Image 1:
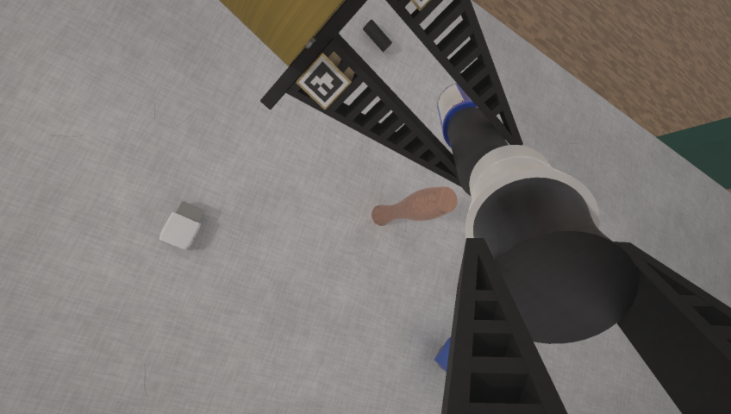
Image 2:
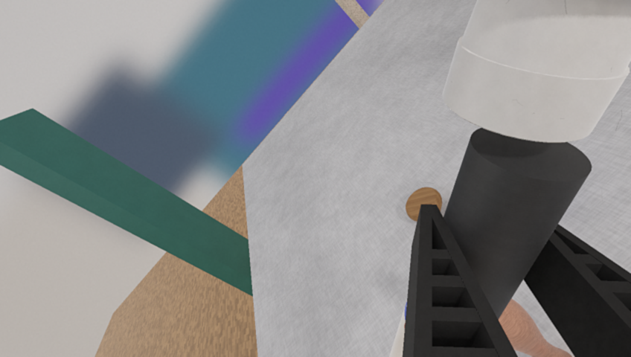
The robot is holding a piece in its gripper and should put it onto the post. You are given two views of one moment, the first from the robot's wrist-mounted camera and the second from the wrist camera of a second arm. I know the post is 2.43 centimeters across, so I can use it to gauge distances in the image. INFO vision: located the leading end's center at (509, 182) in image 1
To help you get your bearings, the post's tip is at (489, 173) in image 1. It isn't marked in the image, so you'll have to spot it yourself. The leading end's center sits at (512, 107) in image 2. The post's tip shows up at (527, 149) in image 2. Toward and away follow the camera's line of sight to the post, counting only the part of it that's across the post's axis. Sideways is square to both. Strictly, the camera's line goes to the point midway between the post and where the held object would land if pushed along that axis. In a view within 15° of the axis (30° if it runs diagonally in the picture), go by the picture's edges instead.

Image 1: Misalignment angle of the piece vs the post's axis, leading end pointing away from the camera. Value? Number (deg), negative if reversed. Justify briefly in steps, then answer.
If it were straight, the piece would be seen about 27° from end-on
It's seen about 26° from end-on
Its back end leans 27 - 26 = 1° towards the camera, so its leading end points away from the camera
=> 1
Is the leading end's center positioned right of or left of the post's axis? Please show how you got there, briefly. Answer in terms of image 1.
Leading end at (509, 182), post at (489, 173)
Gap along the axis ≈ 8.0 mm
Pushed straight on, it lands at (505, 174)
Its miss has a component of 14.1 px right
Scale that way ≈ 2.61 px/mm
Offset = 14.1 / 2.61 = 5.4 mm
=> right
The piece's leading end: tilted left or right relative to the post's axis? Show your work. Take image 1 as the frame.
Leading end at (509, 182)
50 mm back along its center line: (542, 255)
If it were straight, that would be at (549, 256)
The difference has a component of 5.9 px left
At about 3.94 px/mm, that's 5.9 / 3.94 = 1.5 mm
Its back end leans asin(1.5 / 50) = 2° that way, so its leading end points right
=> right
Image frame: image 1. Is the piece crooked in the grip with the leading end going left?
no
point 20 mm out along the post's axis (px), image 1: (498, 195)
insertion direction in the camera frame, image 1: [0.12, -0.46, 0.88]
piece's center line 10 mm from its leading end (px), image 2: (532, 62)
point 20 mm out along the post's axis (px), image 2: (569, 58)
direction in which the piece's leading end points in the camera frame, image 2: [-0.05, 0.79, 0.61]
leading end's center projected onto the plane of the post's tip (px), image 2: (499, 139)
